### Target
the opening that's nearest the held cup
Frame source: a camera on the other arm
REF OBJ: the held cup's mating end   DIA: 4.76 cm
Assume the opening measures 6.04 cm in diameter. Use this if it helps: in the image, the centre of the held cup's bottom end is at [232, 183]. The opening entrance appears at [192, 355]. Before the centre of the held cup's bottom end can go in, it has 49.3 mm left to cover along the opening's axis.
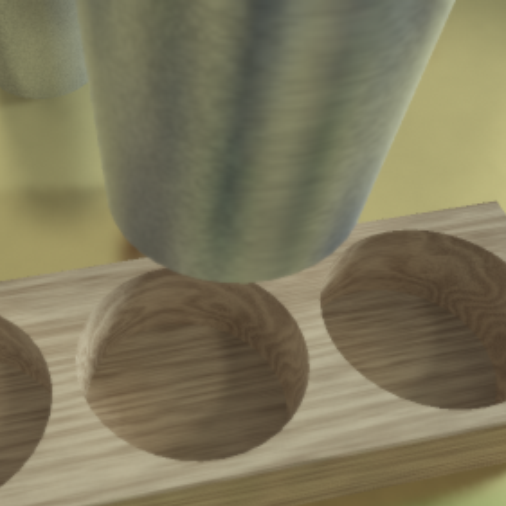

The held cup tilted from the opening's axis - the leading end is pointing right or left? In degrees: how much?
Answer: right, 2 deg
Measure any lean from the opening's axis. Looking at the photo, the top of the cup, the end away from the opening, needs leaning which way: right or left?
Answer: right
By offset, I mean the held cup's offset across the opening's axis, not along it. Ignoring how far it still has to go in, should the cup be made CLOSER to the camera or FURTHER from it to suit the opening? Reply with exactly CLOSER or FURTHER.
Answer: CLOSER
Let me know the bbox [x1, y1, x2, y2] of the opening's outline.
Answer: [75, 266, 309, 461]
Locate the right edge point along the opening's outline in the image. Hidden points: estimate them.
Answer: [309, 370]
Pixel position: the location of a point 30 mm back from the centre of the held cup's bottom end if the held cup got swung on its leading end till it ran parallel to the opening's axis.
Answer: [261, 6]
